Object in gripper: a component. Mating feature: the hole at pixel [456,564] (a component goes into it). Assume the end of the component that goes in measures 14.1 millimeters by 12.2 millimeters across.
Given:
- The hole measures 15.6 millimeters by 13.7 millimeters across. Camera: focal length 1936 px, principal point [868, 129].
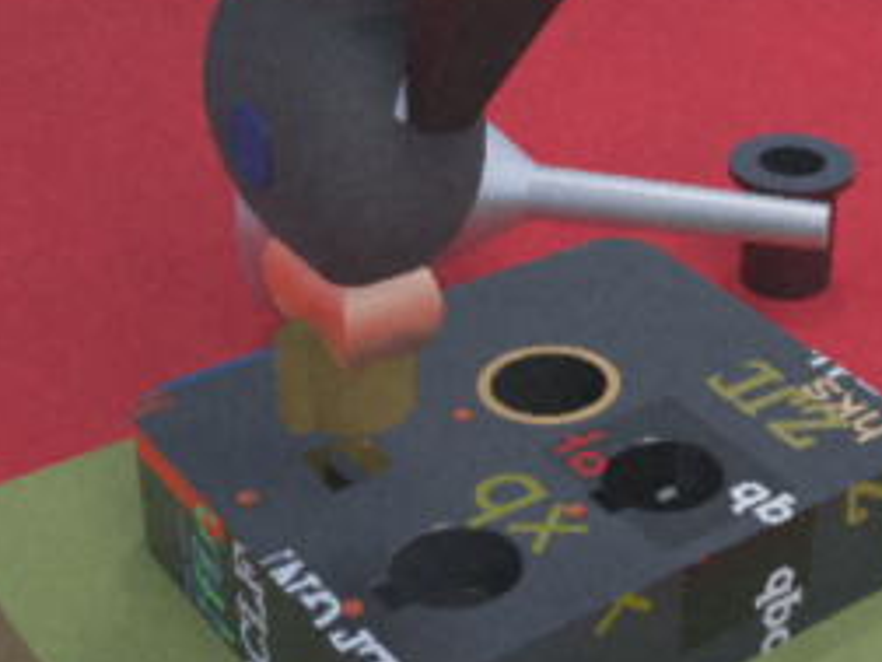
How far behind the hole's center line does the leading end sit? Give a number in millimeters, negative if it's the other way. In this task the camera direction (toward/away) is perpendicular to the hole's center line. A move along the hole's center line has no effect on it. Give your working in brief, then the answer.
Leading end at [357, 405], hole at [456, 564]
Gap along the axis ≈ 11.8 mm
Pushed straight in, it lands at [362, 497]
Its miss has a component of 74.9 px away from the viewer
Scale that way ≈ 5.81 px/mm
Offset = 74.9 / 5.81 = 12.9 mm
Answer: 12.9
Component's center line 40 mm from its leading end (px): [340, 57]
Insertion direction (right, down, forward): [-0.07, 0.90, 0.43]
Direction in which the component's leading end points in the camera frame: [-0.07, 0.90, 0.43]
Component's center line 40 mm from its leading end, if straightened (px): [340, 57]
